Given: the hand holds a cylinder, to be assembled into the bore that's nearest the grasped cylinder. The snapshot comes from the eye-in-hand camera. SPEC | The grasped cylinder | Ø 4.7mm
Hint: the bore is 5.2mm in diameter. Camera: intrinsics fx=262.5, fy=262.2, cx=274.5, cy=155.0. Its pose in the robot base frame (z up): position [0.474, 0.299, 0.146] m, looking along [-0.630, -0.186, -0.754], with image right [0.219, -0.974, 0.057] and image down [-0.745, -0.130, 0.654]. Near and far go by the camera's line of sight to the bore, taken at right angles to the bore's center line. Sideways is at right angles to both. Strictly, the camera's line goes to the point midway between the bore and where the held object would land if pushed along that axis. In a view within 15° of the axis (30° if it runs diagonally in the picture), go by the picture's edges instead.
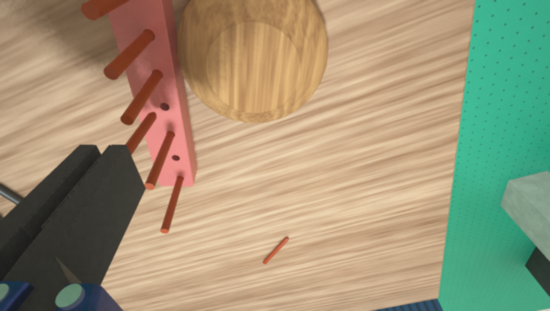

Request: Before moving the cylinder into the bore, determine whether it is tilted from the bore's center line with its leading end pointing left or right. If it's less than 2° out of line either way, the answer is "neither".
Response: Right

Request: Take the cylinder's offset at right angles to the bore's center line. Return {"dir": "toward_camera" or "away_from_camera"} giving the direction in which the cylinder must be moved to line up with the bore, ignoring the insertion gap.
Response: {"dir": "toward_camera"}

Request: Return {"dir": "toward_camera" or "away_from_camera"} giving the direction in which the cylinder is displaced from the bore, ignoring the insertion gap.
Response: {"dir": "away_from_camera"}

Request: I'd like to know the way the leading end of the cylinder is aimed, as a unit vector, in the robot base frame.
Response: [-0.02, -0.06, -1.00]

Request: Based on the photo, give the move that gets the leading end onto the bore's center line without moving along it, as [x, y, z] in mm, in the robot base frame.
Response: [1.2, -3.9, 0.0]
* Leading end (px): (153, 113)
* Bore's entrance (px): (164, 106)
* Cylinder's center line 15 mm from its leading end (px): (142, 129)
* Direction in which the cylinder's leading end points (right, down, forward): [0.00, -0.63, 0.78]
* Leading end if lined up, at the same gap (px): (161, 113)
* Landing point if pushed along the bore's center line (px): (157, 107)
